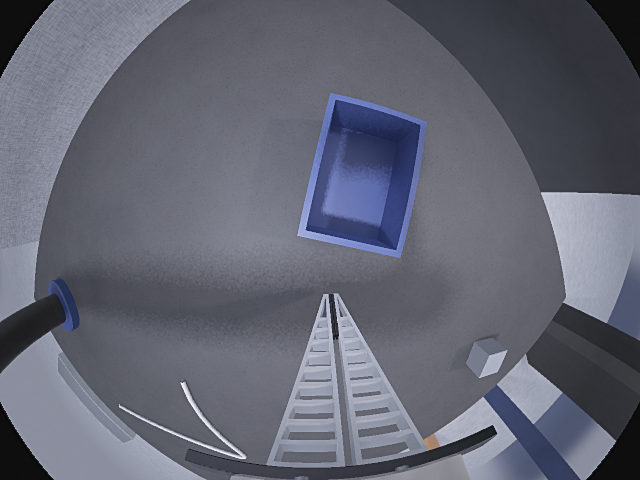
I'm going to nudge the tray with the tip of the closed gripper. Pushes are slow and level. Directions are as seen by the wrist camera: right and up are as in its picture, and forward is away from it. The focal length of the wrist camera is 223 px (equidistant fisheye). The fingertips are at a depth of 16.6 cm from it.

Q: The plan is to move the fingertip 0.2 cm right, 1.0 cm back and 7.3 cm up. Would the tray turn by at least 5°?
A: Yes.

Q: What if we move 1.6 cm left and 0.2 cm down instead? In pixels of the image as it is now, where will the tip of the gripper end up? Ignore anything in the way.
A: (309, 298)
